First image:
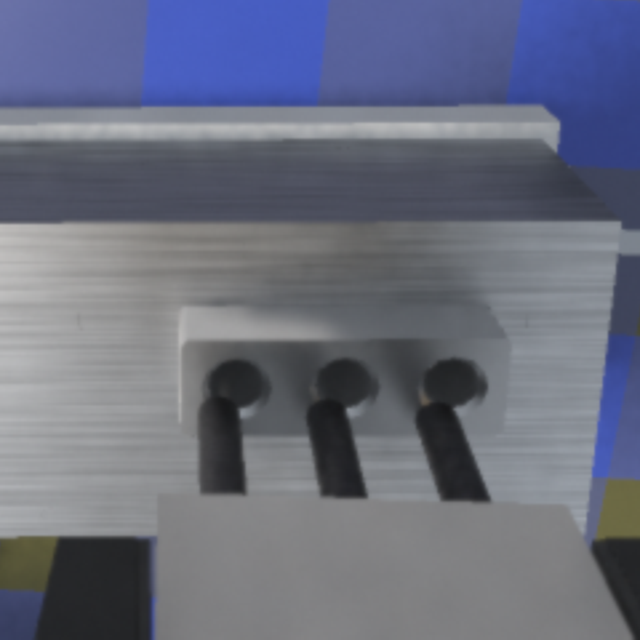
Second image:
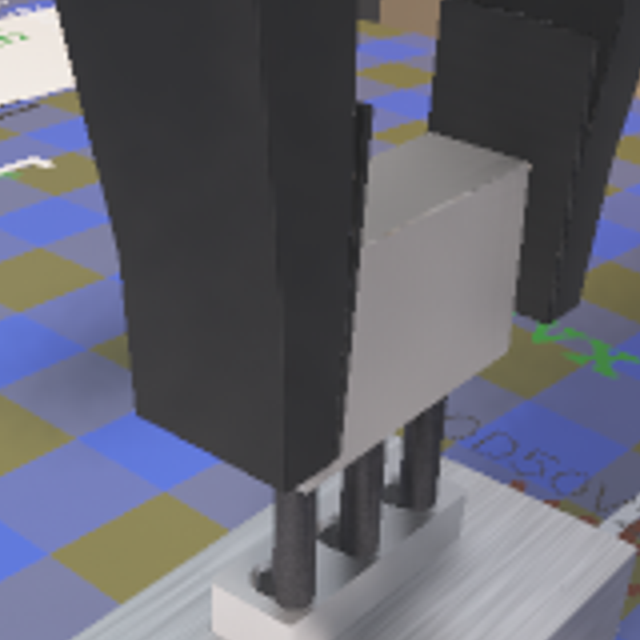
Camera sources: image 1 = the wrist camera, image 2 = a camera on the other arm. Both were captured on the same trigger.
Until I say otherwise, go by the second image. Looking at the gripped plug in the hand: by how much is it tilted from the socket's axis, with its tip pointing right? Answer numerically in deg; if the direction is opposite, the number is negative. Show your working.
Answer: Tip at [358, 545]
30 mm back along its center line: [371, 321]
If it were straight, that would be at [377, 317]
The difference has a component of 6.0 px left
At about 9.6 px/mm, that's 6.0 / 9.6 = 0.6 mm
Its tail end leans asin(0.6 / 30) = 1° that way, so its tip points right
Answer: 1

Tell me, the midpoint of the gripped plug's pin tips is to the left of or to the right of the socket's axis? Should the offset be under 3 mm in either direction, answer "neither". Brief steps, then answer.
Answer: Tip at [358, 545], socket at [346, 532]
Gap along the axis ≈ 0.7 mm
Pushed straight in, it lands at [358, 550]
Its miss has a component of 13.2 px right
Scale that way ≈ 8.4 px/mm
Offset = 13.2 / 8.4 = 1.6 mm
Answer: neither

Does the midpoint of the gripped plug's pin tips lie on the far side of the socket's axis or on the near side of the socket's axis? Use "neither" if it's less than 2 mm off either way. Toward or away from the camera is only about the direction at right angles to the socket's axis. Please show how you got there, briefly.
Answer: The second image: tip at [358, 545], socket at [346, 532]
The first image: tip at [327, 417], socket at [344, 388]
Let g be the gap along the axis, d the offset away from the second image's camera, and s the offset to the right in the second image
s ≈ 1.6 mm
In the second image it looks -1.4 mm out along the axis: 0.81 g + 0.59 d = -1.4
In the first image it looks -2.8 mm across the axis (right is positive): 0.96 d + 0.28 s = -2.8
Solving: g = 0.7 mm, d = -3.4 mm
Answer: Near side

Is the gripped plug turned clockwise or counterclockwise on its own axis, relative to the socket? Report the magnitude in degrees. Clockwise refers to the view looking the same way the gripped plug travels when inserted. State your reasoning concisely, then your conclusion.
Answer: Across its tip, its midline runs from [344, 538] to [373, 553]
Matched to the socket, that would run from [344, 538] to [373, 553]
So it's rolled about 0°
Answer: 0°

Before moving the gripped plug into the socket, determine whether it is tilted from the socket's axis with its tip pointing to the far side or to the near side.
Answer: Far side
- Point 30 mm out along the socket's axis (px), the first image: [411, 599]
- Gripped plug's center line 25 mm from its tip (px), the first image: [364, 591]
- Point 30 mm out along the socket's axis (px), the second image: [363, 308]
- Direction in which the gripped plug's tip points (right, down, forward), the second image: [0.01, 0.74, 0.67]
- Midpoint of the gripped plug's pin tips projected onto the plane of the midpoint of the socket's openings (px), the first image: [326, 413]

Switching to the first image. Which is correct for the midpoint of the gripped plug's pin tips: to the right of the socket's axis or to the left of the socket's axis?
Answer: Left
